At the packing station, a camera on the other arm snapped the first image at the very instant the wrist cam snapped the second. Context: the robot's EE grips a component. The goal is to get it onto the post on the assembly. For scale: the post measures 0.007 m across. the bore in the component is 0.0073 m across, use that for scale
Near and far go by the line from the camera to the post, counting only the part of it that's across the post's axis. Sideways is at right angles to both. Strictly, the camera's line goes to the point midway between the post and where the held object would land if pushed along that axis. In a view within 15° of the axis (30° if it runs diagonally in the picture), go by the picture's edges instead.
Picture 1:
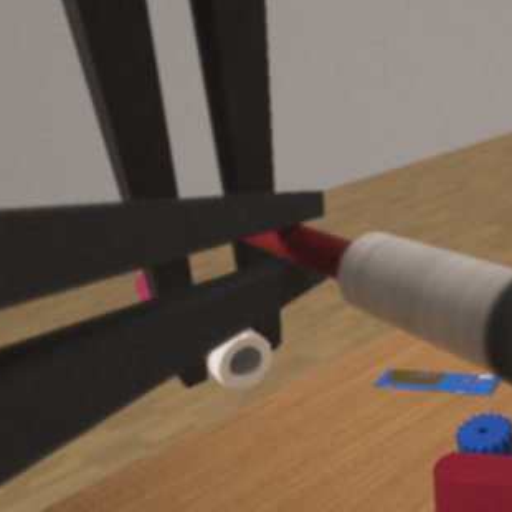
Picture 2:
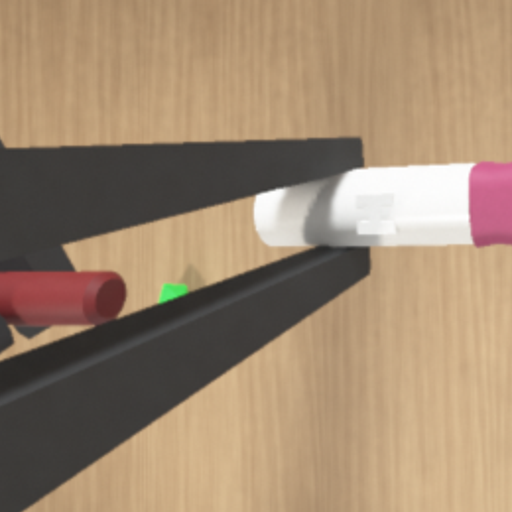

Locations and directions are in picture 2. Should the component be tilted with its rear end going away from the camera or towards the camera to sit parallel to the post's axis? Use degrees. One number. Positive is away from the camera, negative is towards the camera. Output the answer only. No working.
0
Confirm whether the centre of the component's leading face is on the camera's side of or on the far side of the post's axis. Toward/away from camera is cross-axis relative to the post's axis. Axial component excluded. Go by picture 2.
far side
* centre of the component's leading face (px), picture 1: (245, 362)
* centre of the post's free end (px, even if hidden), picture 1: (250, 225)
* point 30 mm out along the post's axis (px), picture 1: (206, 208)
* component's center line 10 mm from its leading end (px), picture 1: (230, 349)
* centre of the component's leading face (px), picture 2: (275, 210)
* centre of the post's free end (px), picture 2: (111, 298)
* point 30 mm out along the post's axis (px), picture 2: (312, 297)
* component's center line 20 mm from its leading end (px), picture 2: (380, 206)
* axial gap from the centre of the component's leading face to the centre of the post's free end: 3 mm
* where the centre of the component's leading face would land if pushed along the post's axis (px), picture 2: (258, 210)
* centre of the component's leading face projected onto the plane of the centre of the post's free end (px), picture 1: (251, 367)
